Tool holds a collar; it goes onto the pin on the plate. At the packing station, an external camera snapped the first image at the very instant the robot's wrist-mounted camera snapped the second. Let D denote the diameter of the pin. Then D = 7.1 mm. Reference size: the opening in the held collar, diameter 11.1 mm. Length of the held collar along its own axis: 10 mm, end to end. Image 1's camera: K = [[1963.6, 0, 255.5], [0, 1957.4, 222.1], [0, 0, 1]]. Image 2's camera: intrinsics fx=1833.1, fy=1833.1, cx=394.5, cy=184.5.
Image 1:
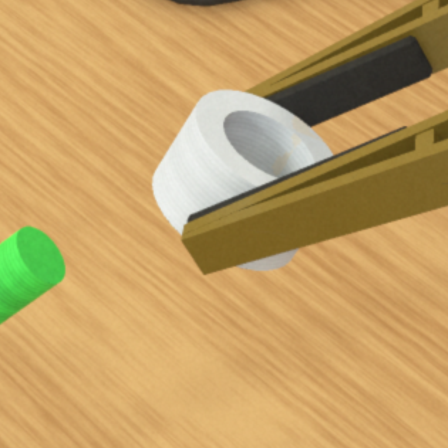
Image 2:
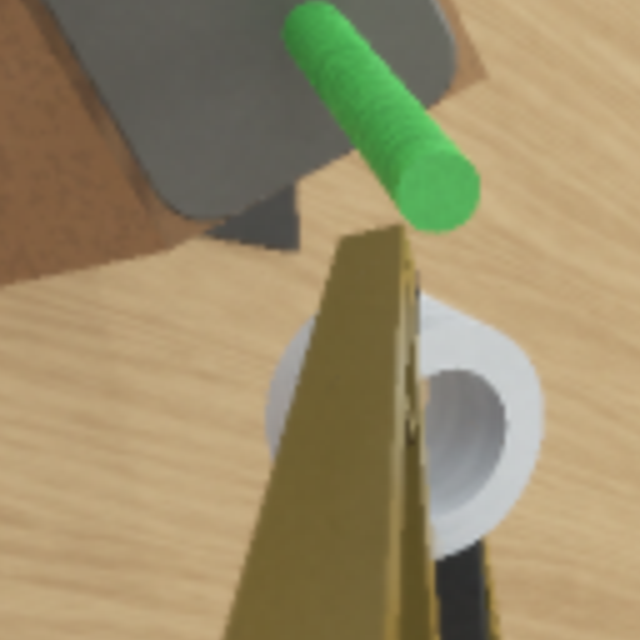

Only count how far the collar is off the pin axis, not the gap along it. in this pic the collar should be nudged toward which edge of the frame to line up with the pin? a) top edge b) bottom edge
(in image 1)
a
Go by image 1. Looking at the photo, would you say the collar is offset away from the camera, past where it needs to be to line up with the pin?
Yes
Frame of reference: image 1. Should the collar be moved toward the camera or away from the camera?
toward the camera
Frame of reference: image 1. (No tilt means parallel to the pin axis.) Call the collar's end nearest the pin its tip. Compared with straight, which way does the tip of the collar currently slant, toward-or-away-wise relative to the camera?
Away from the camera
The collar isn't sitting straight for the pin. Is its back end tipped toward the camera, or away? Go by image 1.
Toward
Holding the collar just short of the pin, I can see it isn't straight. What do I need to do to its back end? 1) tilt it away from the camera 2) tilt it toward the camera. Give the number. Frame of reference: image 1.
1
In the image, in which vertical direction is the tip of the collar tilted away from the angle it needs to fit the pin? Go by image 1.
Down
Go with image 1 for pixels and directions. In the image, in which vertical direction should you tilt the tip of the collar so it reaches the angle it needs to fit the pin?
Up
